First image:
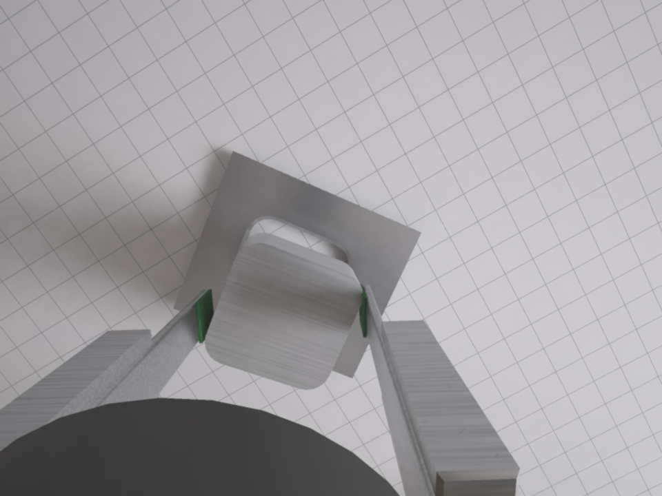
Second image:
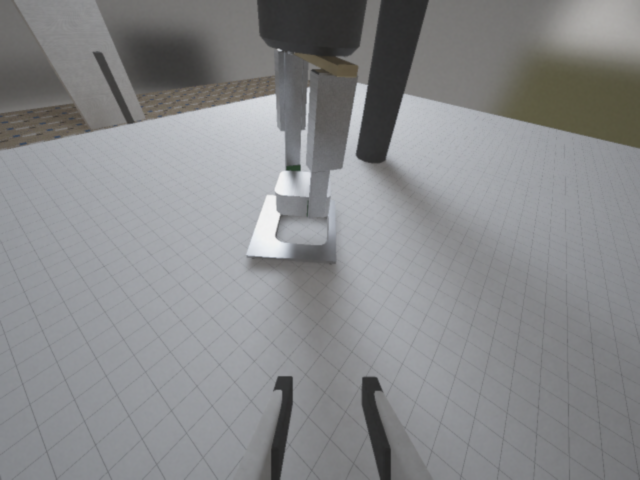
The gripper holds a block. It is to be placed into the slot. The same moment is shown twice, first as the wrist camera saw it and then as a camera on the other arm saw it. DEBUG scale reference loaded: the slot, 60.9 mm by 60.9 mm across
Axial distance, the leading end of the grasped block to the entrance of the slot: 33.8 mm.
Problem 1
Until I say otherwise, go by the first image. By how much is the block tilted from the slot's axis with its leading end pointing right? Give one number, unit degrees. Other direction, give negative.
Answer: -4
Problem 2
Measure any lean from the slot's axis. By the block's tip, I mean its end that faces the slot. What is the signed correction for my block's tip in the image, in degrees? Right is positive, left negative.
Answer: 4°
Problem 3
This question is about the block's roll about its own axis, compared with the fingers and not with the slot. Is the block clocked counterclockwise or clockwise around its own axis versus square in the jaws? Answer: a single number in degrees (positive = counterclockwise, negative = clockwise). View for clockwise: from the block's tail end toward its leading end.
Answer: -24
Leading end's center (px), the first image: [285, 300]
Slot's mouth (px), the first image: [286, 281]
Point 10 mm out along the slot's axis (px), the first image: [285, 285]
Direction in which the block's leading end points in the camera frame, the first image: [-0.09, -0.22, 0.97]
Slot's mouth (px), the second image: [303, 225]
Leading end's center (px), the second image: [303, 202]
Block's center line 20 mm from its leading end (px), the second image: [304, 186]
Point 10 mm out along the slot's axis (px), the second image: [303, 219]
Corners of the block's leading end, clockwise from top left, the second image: [282, 188], [328, 192], [329, 218], [274, 214]
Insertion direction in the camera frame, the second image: [-0.07, 0.71, 0.70]
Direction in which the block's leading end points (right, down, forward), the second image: [-0.08, 0.76, 0.64]
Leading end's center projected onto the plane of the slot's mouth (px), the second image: [303, 224]
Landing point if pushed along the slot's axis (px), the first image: [291, 283]
